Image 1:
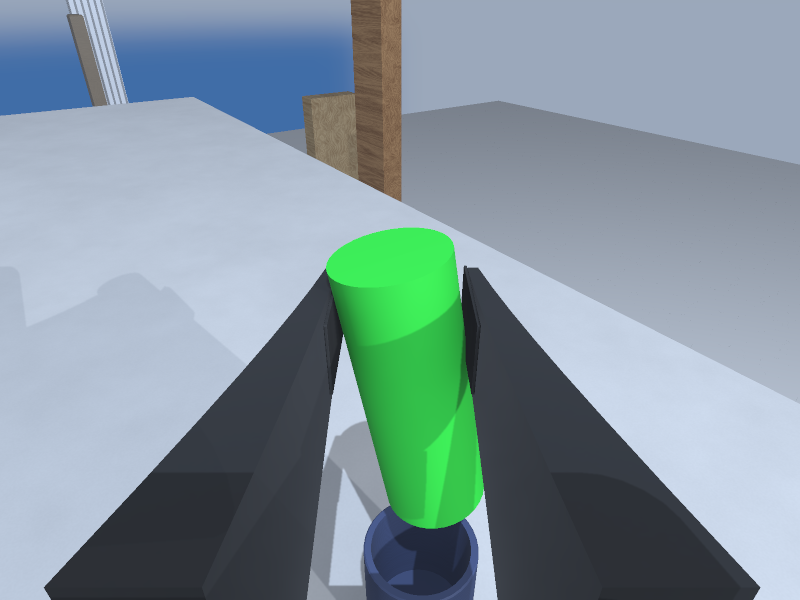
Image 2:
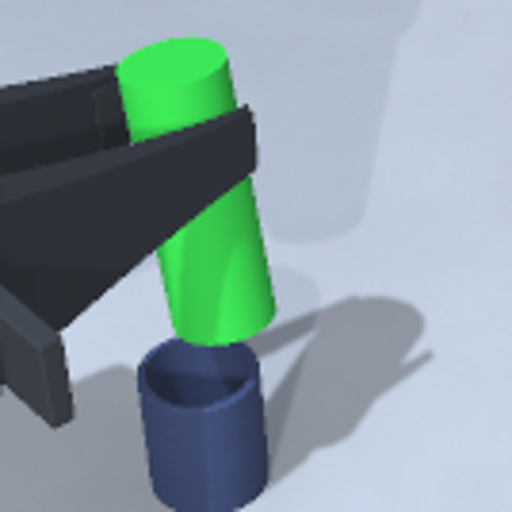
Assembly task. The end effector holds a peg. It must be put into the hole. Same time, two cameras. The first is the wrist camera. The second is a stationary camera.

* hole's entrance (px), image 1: [420, 545]
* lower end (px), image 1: [435, 484]
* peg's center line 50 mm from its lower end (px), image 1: [404, 329]
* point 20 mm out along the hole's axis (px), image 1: [422, 495]
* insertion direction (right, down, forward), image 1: [0.00, 0.86, 0.50]
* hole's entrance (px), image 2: [198, 370]
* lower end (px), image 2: [224, 316]
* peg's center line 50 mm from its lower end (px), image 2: [186, 133]
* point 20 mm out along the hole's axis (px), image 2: [190, 306]
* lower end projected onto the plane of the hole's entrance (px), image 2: [229, 365]
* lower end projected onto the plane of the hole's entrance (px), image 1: [433, 521]

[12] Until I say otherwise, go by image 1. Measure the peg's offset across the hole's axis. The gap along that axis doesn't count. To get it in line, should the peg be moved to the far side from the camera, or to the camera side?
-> To the camera side, 7 mm.

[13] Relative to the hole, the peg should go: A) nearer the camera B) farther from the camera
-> A

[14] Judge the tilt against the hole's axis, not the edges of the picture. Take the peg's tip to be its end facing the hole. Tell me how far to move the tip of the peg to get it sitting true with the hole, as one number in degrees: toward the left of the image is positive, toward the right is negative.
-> 9.4°

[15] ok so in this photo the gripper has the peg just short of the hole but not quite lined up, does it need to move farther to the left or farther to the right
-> farther to the left

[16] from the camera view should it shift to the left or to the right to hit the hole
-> to the left
